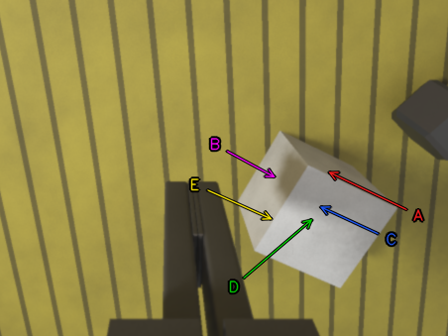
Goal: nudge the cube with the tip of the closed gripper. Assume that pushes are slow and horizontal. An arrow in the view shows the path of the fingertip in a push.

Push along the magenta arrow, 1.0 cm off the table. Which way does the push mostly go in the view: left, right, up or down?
right

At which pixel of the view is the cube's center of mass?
[308, 204]

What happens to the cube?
It slides along with almost no turn.
